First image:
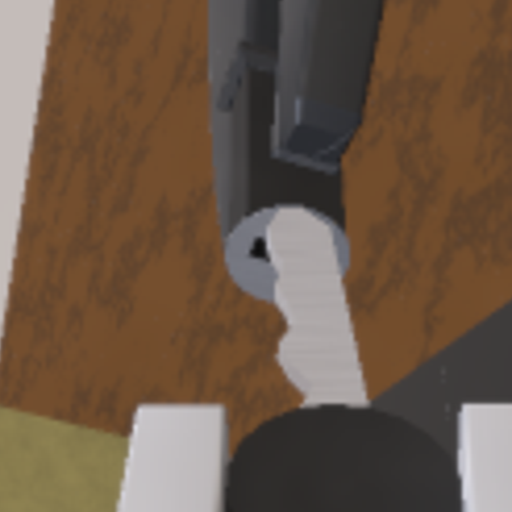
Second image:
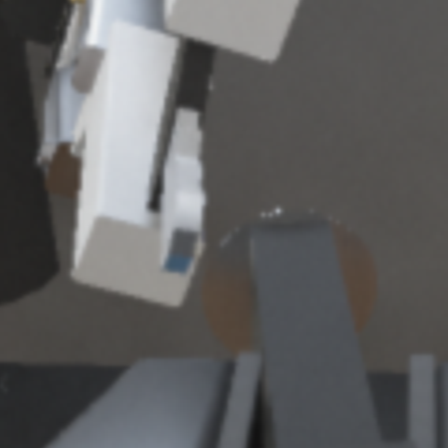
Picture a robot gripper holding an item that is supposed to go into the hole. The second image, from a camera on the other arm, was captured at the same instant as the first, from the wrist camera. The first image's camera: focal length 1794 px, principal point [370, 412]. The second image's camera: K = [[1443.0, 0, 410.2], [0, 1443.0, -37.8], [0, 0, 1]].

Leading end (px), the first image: [289, 215]
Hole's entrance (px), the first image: [287, 255]
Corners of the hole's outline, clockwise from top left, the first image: [256, 236], [327, 255], [318, 274], [247, 255]
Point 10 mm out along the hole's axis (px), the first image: [288, 317]
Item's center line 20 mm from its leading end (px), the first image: [316, 353]
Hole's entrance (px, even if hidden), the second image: [290, 290]
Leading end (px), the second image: [183, 242]
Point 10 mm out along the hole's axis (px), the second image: [280, 229]
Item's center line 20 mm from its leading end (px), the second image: [182, 164]
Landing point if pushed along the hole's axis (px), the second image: [184, 266]
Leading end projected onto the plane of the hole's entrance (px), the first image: [289, 193]

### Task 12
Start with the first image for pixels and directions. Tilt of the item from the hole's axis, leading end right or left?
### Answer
Left

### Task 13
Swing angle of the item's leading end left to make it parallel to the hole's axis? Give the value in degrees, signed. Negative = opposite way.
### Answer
-6

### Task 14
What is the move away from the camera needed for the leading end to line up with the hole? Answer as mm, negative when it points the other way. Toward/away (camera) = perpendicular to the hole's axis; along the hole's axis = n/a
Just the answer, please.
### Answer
8.2

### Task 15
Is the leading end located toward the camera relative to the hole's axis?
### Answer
Yes

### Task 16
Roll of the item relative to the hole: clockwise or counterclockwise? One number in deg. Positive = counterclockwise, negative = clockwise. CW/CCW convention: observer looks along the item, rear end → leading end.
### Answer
14

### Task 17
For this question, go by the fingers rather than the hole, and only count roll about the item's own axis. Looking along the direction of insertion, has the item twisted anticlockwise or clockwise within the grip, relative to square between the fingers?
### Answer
clockwise
